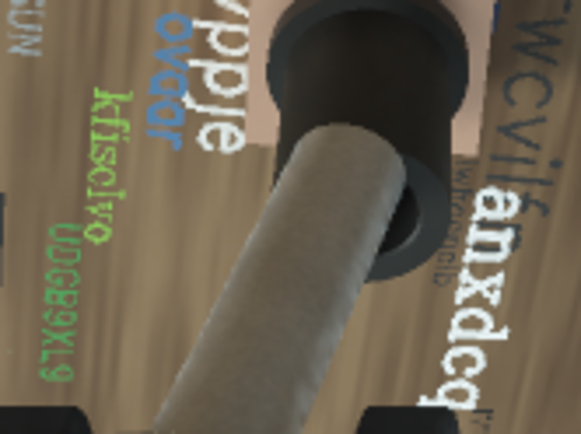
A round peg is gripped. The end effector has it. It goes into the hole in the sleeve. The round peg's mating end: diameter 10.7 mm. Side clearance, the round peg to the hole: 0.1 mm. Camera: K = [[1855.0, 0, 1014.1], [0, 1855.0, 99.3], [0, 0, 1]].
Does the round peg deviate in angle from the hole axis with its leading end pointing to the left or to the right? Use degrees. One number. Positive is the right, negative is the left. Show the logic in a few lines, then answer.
Leading end at [349, 169]
30 mm back along its center line: [250, 382]
If it were straight, that would be at [336, 378]
The difference has a component of 85.9 px to the left
At about 12.72 px/mm, that's 85.9 / 12.72 = 6.8 mm
Its tail end leans asin(6.8 / 30) = 13° that way, so its leading end points to the right
Final answer: 13

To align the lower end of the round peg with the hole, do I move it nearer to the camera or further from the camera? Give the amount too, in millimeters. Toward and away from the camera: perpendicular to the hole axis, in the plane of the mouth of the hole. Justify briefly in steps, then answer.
Leading end at [349, 169], hole at [361, 216]
Gap along the axis ≈ 1.4 mm
Pushed straight in, it lands at [349, 161]
Its miss has a component of 54.5 px nearer to the camera
Scale that way ≈ 8.13 px/mm
Offset = 54.5 / 8.13 = 6.7 mm
Final answer: 6.7 mm further
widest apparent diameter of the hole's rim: 116 px
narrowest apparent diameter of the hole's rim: 87 px
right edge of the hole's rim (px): [419, 217]
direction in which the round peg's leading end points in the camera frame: [-0.02, -0.56, 0.83]
